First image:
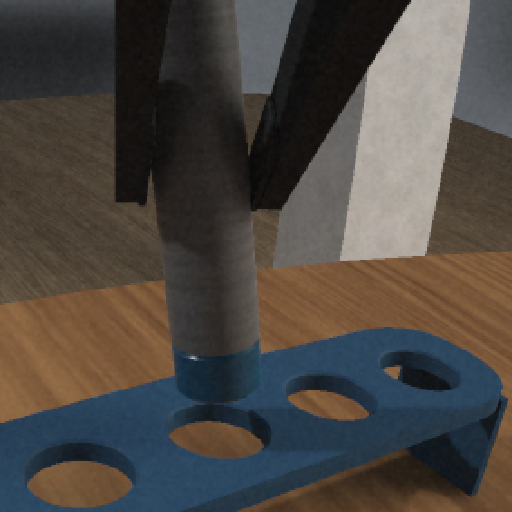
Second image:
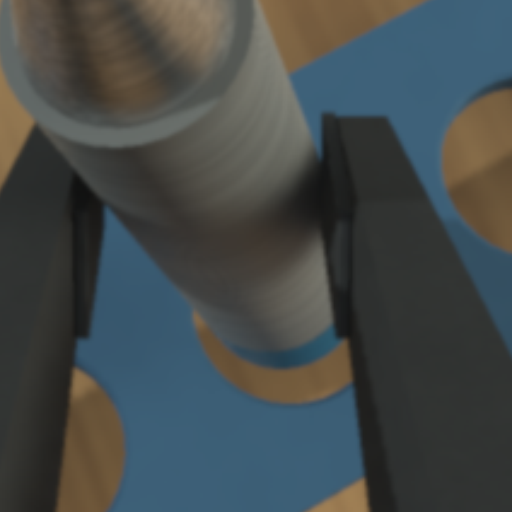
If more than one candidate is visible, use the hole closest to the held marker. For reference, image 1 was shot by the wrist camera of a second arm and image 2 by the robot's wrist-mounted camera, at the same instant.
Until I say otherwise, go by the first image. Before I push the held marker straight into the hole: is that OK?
No. Tilt the held marker's back end 9.4° to the right, pivoting on its leading end. Then slide it straight in.
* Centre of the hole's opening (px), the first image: (218, 427)
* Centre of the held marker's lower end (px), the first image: (218, 384)
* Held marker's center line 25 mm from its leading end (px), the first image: (209, 270)
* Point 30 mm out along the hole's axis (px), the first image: (233, 296)
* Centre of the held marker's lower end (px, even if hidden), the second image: (283, 287)
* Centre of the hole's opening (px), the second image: (289, 302)
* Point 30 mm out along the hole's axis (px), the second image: (301, 239)
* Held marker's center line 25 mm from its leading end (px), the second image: (249, 230)
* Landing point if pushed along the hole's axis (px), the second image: (279, 308)
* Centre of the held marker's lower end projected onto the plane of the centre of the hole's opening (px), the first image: (213, 429)
